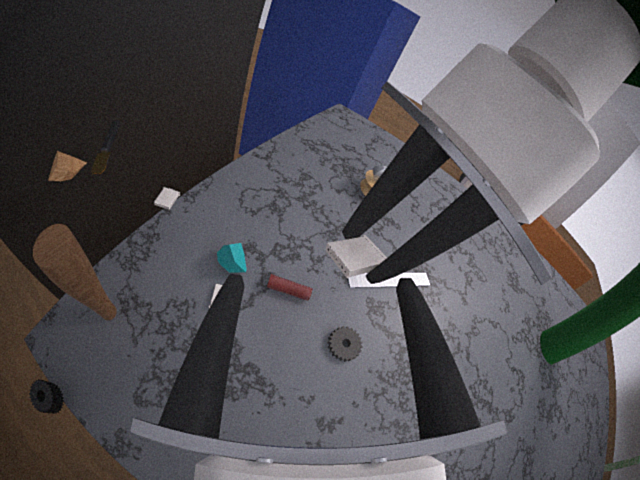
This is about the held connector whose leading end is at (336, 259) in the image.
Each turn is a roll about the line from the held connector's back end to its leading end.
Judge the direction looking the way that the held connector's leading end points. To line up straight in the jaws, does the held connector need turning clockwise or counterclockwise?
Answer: counterclockwise

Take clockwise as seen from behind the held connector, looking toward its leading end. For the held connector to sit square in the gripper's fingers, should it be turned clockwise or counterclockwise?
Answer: counterclockwise

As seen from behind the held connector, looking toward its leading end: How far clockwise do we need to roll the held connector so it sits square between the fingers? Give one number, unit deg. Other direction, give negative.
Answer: -18

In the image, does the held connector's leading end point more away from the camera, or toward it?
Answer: toward
